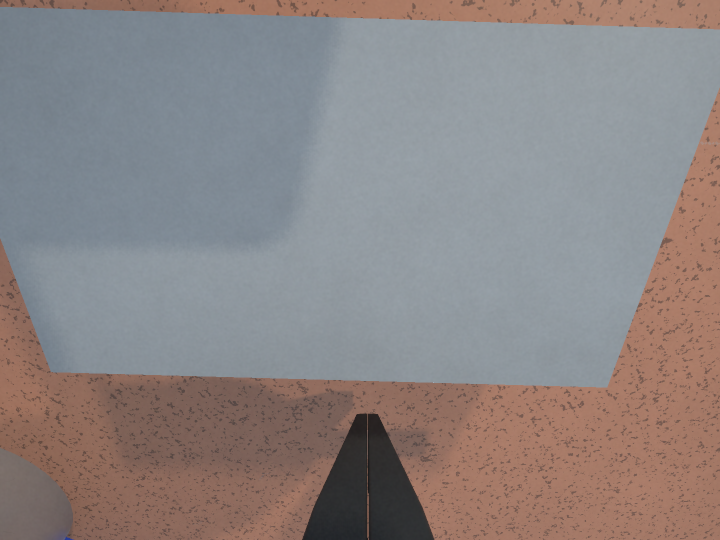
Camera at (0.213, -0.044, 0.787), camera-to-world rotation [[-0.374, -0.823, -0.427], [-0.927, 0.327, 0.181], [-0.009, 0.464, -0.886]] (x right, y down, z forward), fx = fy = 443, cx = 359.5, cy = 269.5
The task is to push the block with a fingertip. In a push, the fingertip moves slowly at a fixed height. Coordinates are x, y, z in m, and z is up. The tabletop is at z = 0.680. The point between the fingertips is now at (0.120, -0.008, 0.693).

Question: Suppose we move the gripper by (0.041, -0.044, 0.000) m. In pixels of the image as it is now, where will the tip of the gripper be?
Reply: (478, 251)

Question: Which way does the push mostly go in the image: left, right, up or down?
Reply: up

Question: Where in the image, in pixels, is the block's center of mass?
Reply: (336, 195)

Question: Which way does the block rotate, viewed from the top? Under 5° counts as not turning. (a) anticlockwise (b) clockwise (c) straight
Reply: a

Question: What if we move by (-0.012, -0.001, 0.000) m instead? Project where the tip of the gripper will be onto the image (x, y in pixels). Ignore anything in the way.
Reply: (383, 446)
